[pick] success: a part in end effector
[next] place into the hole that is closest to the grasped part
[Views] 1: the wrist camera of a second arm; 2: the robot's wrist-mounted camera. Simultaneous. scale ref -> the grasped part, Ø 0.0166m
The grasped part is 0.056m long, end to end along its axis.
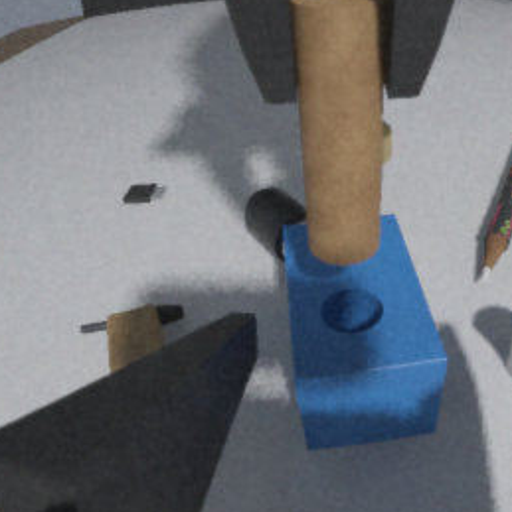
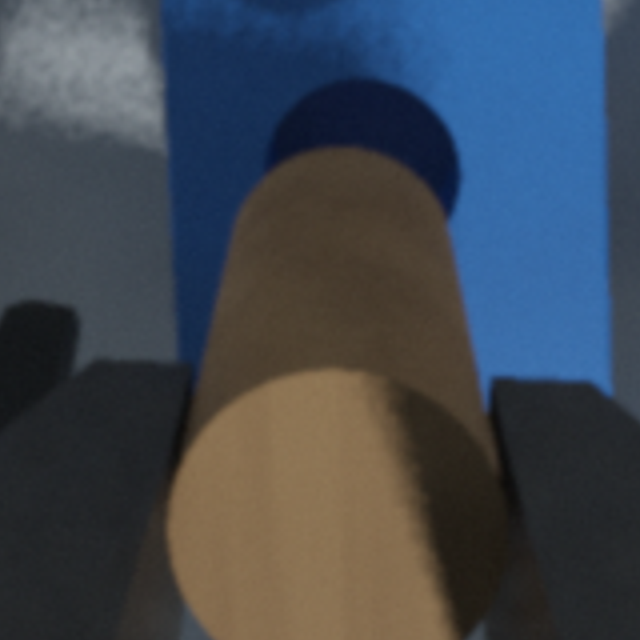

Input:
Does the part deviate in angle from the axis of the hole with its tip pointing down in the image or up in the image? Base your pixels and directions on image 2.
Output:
up
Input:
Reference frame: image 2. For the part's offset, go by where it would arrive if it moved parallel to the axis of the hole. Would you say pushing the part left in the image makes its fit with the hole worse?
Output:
Yes
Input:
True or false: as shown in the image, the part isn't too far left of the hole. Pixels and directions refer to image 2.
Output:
False
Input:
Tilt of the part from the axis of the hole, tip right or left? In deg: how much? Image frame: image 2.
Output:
1° left
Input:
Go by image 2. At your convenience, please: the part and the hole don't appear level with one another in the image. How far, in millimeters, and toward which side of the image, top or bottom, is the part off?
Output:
Toward the bottom, 1.9 mm
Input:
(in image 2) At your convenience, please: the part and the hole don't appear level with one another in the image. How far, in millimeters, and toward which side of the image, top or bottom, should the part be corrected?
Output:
Toward the top, 1.9 mm
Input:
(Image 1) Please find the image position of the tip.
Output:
(344, 242)
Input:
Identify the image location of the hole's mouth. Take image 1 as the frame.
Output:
(351, 310)
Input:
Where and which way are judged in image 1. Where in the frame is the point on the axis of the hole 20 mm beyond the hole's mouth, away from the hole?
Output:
(348, 251)
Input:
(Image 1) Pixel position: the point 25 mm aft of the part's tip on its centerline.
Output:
(341, 147)
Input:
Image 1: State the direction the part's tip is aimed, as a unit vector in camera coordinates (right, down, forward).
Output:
[0.03, 0.77, 0.64]
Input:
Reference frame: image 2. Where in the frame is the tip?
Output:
(341, 256)
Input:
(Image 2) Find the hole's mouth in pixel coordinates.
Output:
(361, 175)
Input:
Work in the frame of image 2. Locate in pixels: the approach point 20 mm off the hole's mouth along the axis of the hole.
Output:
(357, 220)
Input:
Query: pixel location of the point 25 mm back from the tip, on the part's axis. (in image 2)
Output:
(339, 351)
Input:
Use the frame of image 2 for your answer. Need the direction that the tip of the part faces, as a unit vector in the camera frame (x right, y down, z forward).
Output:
[0.11, -0.16, 0.98]
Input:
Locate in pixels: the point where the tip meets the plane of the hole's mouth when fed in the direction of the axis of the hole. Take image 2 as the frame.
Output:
(348, 197)
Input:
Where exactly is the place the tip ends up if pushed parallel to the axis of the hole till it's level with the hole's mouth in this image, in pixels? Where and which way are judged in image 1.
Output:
(348, 315)
